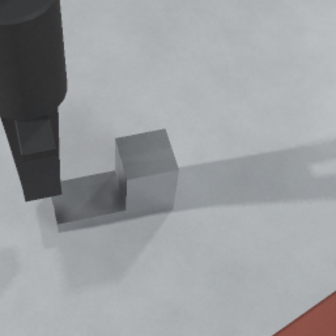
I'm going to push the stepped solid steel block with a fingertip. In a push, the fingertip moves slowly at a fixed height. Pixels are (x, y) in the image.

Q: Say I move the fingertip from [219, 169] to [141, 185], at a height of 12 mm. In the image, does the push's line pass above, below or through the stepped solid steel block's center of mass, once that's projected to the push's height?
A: Through it

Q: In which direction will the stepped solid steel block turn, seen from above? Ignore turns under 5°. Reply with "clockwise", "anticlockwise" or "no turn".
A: no turn
